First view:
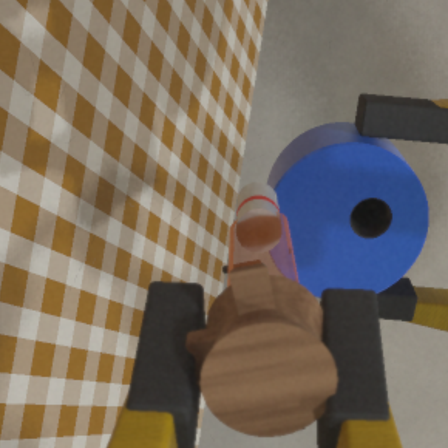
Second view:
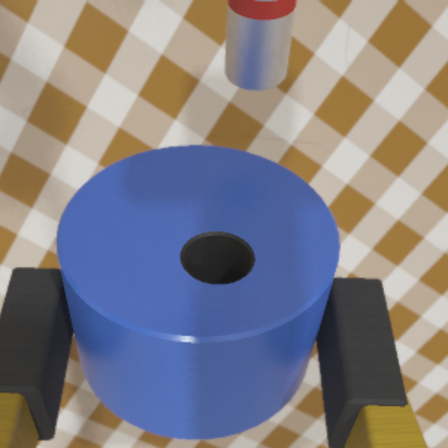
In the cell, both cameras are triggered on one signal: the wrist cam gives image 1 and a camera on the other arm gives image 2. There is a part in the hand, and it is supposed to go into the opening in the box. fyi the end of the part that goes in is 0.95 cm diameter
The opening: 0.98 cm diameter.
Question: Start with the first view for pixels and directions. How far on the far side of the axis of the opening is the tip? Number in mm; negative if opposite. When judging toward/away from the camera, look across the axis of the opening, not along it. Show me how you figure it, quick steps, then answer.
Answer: The first view: tip at (257, 201), opening at (370, 218)
The second view: tip at (255, 73), opening at (217, 257)
Let g be the gap along the axis, d the offset away from the first view's camera, and s the offset to the right in the first view
s ≈ -25.8 mm
In the first view it looks -14.0 mm out along the axis: 0.34 g + 0.92 d + 0.21 s = -14.0
In the second view it looks 28.1 mm out along the axis: 0.71 g - 0.24 d - 0.66 s = 28.1
Solving: g = 11.1 mm, d = -13.4 mm
Final answer: -13.4

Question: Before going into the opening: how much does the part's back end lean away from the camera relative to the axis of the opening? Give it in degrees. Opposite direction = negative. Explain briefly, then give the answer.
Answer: If it were straight, the part would be seen about 17° from end-on
It's seen about 18° from end-on
Its back end leans 18 - 17 = 1° further from the camera, so its tip points nearer to the camera
Final answer: 1

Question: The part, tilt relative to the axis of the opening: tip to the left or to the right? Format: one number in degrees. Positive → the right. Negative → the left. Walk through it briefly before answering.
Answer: Tip at (257, 201)
50 mm back along its center line: (263, 296)
If it were straight, that would be at (249, 292)
The difference has a component of 11.9 px to the right
At about 6.09 px/mm, that's 11.9 / 6.09 = 2.0 mm
Its back end leans asin(2.0 / 50) = 2° that way, so its tip points to the left
Final answer: -2
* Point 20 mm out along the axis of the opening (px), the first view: (382, 247)
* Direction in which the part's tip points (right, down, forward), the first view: [-0.02, -0.51, 0.86]
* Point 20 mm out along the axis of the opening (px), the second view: (226, 130)
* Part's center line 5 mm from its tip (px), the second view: (258, 41)
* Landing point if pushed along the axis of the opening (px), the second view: (248, 136)
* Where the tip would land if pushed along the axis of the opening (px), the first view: (258, 188)
